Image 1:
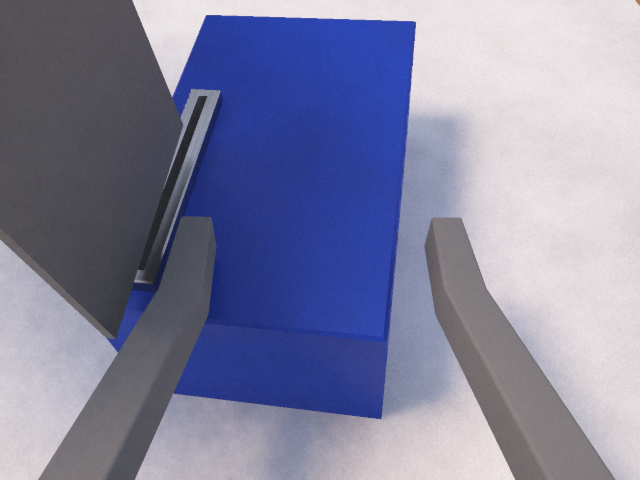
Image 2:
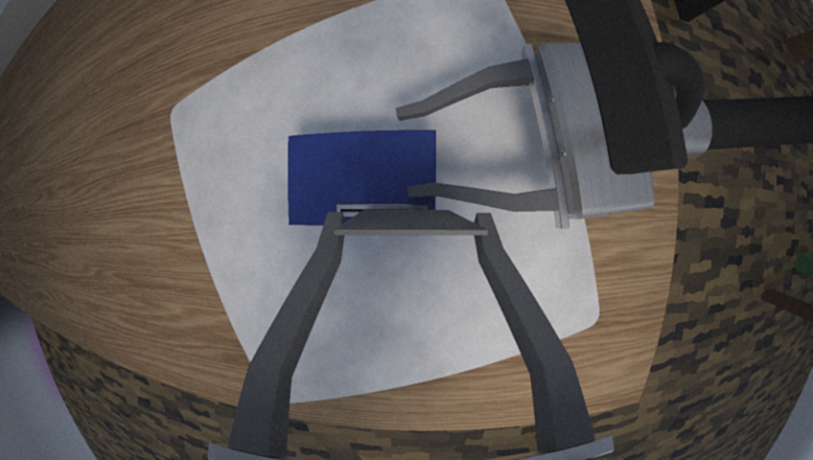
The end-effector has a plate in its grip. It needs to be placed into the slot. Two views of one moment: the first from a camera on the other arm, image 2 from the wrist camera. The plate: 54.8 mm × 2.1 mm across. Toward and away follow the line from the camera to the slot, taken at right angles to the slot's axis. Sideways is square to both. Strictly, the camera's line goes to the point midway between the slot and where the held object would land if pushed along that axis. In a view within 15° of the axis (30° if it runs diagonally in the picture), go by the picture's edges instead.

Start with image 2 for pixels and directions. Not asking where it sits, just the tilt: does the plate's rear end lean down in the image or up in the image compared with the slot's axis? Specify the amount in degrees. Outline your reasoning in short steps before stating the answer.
Tip at (406, 211)
50 mm back along its center line: (408, 219)
If it were straight, that would be at (398, 219)
The difference has a component of 0.1 px down in the image
At about 2.05 px/mm, that's 0.1 / 2.05 = 0.0 mm
Its rear end leans asin(0.0 / 50) = 0° that way
Final answer: 0°

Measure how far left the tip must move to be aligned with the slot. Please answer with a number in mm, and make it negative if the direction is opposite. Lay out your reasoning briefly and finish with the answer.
Tip at (406, 211), slot at (380, 210)
Gap along the axis ≈ 3.7 mm
Pushed straight in, it lands at (406, 210)
Its miss has a component of 26.2 px right
Scale that way ≈ 1.51 px/mm
Offset = 26.2 / 1.51 = 17.4 mm
Final answer: 17.4

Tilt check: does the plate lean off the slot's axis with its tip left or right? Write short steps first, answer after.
Tip at (406, 211)
50 mm back along its center line: (408, 219)
If it were straight, that would be at (398, 219)
The difference has a component of 9.9 px right
At about 2.06 px/mm, that's 9.9 / 2.06 = 4.8 mm
Its rear end leans asin(4.8 / 50) = 6° that way, so its tip points left
Final answer: Left

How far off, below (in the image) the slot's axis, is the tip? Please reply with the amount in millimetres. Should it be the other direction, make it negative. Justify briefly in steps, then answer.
Tip at (406, 211), slot at (380, 210)
Gap along the axis ≈ 3.7 mm
Pushed straight in, it lands at (406, 210)
Its miss has a component of 0.1 px up in the image
Scale that way ≈ 1.52 px/mm
Offset = 0.1 / 1.52 = 0.1 mm
Final answer: -0.1
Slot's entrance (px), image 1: (174, 173)
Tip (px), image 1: (148, 221)
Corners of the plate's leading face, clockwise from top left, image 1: (175, 126), (183, 126), (116, 338), (107, 336)
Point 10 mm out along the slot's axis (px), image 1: (162, 144)
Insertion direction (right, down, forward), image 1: [0.07, 0.56, 0.82]
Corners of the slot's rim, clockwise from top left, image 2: (340, 208), (422, 209), (422, 213), (340, 212)
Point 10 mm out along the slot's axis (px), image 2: (378, 212)
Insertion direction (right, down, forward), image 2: [0.08, -0.14, 0.99]
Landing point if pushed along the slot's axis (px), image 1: (153, 231)

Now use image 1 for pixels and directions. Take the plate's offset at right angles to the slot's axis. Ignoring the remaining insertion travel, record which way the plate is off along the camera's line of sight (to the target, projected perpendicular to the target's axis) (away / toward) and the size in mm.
Toward, 14.4 mm
